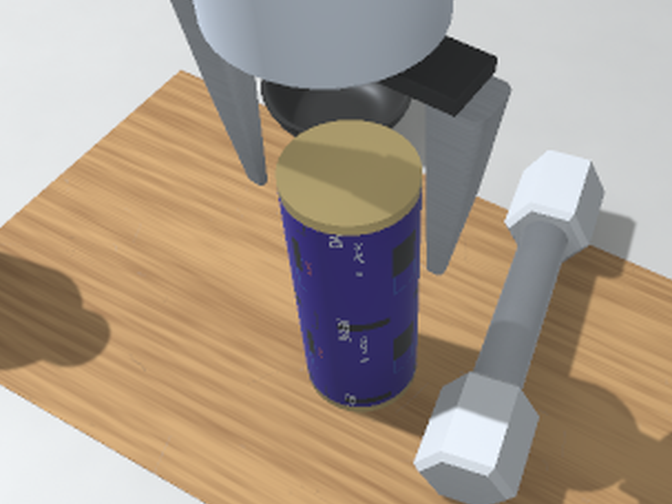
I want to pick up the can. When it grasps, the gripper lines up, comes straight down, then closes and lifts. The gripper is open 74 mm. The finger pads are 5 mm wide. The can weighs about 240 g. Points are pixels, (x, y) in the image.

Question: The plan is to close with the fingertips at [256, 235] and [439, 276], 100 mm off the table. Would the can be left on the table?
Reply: No
